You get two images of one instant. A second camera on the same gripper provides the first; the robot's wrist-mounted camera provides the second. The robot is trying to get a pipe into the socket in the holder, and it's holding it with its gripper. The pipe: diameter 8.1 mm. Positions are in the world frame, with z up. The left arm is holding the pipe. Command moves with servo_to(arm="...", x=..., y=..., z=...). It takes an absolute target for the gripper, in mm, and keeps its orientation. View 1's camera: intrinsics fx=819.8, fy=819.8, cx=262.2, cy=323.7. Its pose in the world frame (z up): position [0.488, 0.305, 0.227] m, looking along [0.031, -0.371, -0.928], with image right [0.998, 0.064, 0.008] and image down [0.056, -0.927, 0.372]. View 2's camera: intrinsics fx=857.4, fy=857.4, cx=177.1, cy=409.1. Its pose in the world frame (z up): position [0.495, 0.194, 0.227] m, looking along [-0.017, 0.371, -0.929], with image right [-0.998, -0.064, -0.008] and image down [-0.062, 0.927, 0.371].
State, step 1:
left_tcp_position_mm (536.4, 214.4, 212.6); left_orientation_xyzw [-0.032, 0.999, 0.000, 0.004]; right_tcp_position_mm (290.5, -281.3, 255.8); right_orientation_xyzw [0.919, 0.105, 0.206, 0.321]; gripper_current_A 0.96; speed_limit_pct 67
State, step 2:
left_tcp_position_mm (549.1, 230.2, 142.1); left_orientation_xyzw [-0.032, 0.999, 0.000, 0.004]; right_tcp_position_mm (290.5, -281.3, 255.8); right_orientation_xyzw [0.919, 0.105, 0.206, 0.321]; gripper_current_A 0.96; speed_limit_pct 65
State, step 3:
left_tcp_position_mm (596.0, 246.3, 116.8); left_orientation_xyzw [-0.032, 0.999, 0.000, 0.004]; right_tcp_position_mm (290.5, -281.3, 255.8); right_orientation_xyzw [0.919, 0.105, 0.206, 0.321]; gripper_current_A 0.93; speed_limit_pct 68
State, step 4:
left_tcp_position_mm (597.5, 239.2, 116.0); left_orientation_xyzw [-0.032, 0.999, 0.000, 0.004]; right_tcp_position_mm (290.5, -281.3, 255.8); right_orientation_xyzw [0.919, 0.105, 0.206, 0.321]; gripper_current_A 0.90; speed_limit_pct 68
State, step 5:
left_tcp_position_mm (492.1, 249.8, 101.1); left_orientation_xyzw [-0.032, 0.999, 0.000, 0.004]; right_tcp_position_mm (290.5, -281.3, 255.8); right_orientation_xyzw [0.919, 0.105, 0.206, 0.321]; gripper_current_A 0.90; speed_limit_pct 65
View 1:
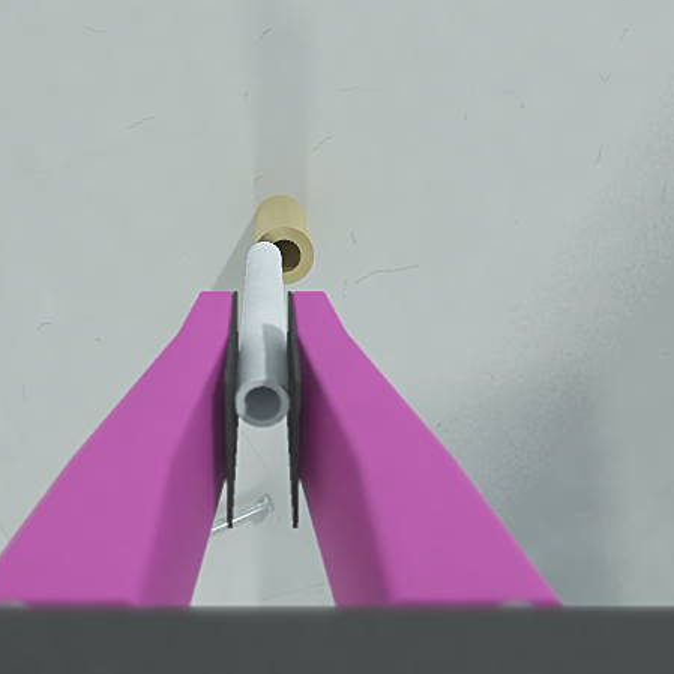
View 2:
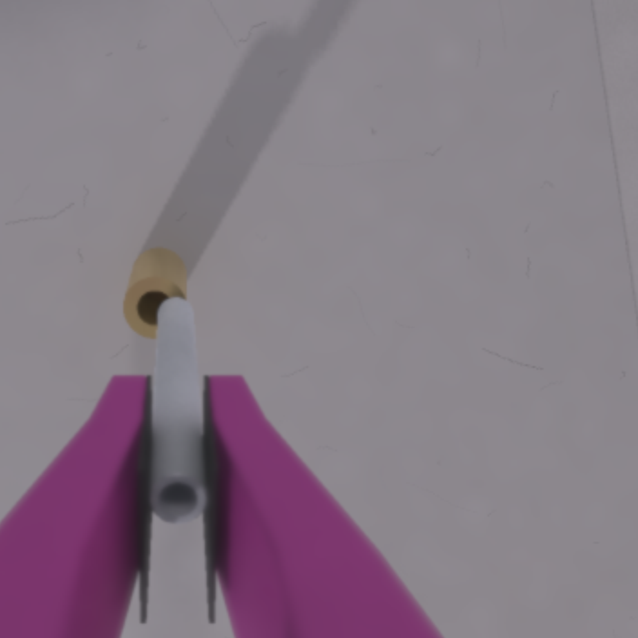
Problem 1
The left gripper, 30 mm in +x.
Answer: servo_to(arm="left", x=522.1, y=249.8, z=101.1)

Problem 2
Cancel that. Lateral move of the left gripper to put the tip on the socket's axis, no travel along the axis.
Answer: servo_to(arm="left", x=497.0, y=249.5, z=101.1)
